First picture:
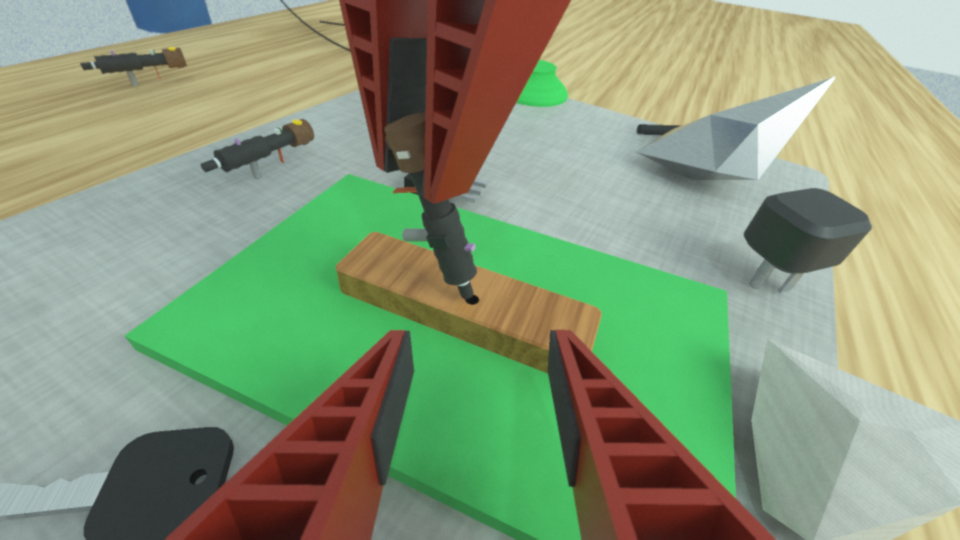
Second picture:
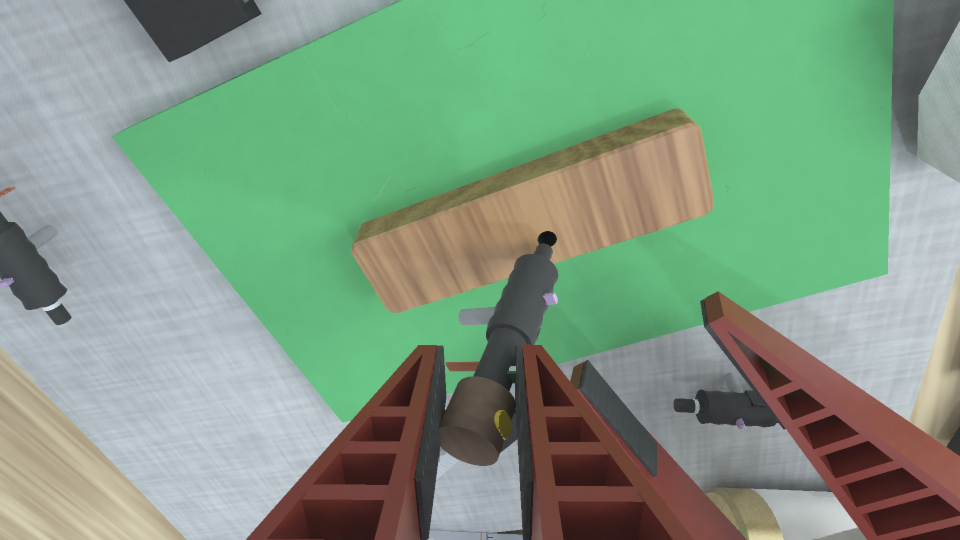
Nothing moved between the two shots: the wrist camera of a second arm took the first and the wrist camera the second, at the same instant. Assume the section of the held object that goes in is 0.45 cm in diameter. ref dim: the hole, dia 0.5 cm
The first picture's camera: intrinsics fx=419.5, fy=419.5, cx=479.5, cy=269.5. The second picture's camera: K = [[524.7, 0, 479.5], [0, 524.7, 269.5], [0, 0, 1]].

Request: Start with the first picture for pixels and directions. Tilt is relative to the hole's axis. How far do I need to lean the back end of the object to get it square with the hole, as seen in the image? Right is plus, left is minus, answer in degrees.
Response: 19°
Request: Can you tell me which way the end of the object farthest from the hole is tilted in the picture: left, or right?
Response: Left
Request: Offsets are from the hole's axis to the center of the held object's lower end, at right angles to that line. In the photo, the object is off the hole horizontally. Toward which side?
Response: The left side
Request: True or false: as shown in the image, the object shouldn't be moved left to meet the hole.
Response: True
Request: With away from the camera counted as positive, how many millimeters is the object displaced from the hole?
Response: -1 mm
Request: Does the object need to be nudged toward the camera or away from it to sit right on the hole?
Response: Away from it
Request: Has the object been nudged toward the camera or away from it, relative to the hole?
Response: Toward it
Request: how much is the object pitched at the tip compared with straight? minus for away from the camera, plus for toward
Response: +6°
